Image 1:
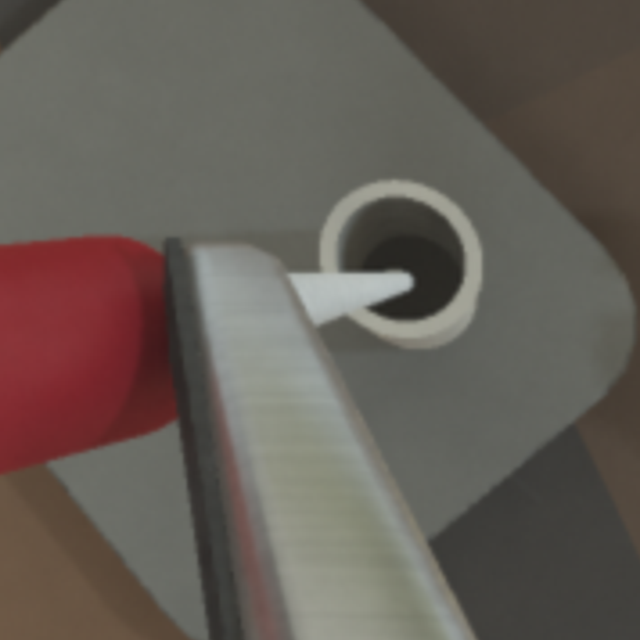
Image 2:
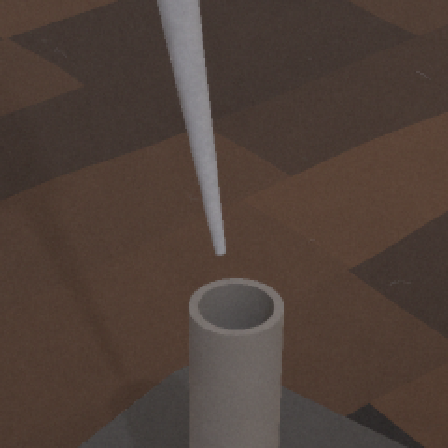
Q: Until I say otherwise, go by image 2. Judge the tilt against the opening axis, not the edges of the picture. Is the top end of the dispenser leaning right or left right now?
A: Left
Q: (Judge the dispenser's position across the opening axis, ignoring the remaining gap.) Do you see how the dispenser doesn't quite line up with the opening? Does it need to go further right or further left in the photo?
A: It needs to go further right.
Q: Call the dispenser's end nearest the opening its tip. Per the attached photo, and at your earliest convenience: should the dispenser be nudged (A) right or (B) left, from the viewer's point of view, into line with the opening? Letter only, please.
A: A
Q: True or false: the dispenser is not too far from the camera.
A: True
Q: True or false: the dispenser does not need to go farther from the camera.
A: False
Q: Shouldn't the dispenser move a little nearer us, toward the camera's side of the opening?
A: No
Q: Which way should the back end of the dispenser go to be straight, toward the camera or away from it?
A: Toward the camera, by 15°.
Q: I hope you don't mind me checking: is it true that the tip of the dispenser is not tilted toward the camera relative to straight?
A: No
